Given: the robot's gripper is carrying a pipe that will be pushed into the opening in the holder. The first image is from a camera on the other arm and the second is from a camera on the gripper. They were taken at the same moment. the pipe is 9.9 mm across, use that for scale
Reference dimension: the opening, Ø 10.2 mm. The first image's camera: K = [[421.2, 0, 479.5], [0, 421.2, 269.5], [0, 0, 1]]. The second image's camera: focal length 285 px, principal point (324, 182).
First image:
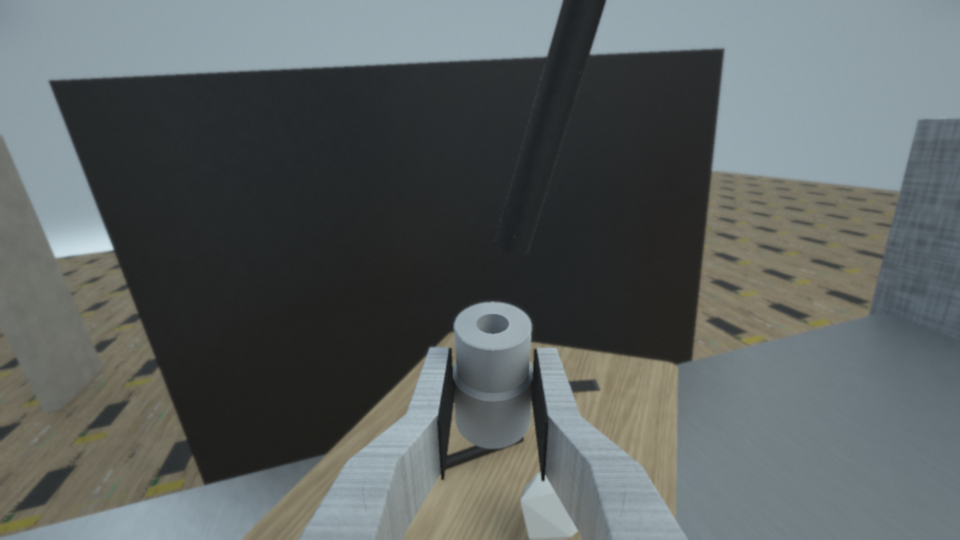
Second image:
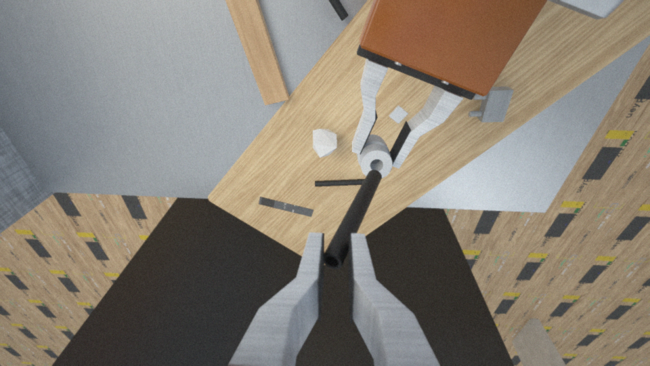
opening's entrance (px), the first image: (492, 323)
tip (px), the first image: (510, 248)
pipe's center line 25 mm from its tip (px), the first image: (537, 158)
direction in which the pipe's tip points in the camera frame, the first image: [-0.26, 0.93, 0.28]
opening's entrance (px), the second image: (376, 165)
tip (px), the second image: (374, 176)
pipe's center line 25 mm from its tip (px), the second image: (365, 195)
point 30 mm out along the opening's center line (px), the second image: (381, 181)
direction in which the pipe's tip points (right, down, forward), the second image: [0.37, -0.50, 0.78]
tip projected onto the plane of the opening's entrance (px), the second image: (370, 162)
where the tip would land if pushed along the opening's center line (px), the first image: (509, 324)
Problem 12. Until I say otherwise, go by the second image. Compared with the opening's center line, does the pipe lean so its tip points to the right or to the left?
right
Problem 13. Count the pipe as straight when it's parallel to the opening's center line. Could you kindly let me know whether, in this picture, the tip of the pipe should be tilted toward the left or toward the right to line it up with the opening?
The tip should be tilted toward the left.
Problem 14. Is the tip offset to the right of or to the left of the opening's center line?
left
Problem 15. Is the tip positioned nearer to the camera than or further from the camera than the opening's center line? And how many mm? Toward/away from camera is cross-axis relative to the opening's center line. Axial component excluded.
3.5 mm nearer
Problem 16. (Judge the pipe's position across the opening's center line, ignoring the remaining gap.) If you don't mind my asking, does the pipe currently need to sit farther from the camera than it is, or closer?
farther
